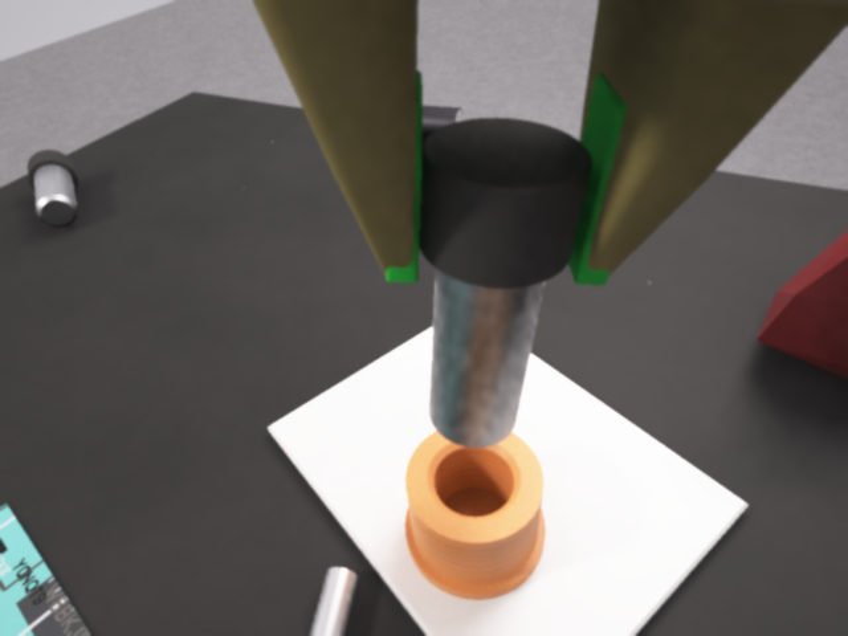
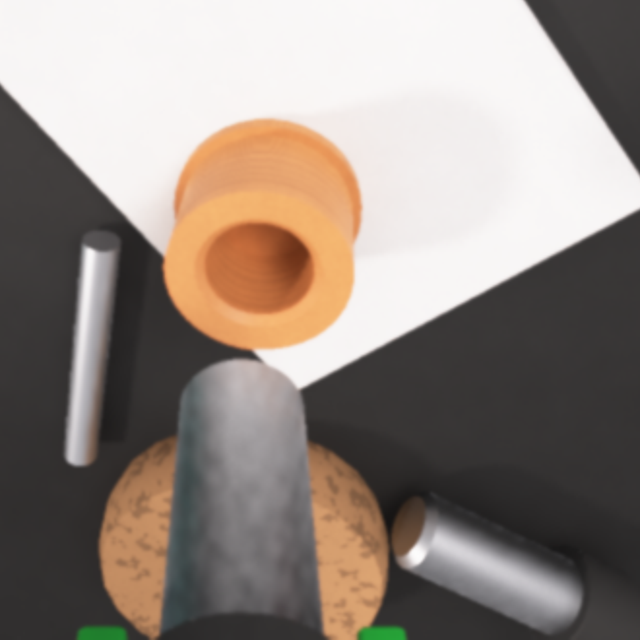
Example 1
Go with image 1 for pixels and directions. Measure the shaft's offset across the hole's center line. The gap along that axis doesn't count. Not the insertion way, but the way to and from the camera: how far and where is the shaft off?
4 mm too close to the camera
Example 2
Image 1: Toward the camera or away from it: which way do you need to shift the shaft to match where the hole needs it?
Away
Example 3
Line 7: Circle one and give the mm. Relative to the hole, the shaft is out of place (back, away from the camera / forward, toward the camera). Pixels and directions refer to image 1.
Forward, toward the camera, 4 mm
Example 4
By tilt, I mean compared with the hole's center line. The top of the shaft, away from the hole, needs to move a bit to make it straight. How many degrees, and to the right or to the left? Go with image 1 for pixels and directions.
5° to the left
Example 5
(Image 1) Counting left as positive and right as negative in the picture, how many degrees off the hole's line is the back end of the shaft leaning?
-5°
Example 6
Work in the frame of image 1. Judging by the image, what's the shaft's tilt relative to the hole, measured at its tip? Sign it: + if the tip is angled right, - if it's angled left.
-5°
